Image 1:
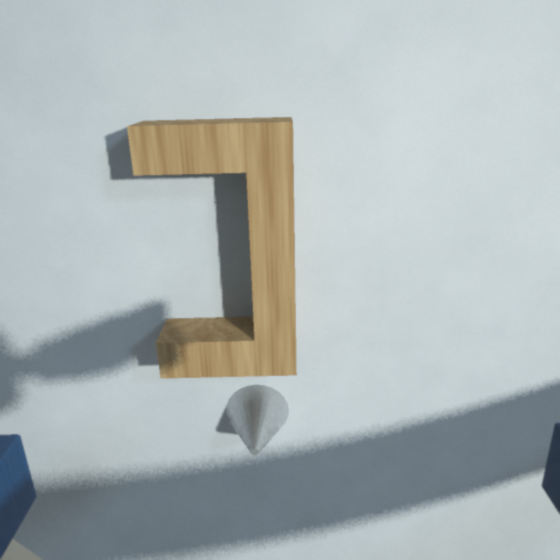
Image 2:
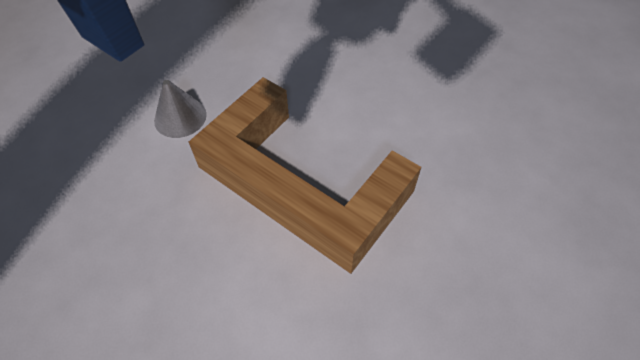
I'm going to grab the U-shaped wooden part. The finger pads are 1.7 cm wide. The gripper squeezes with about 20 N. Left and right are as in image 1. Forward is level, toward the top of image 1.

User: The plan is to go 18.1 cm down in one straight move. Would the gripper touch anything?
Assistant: No.
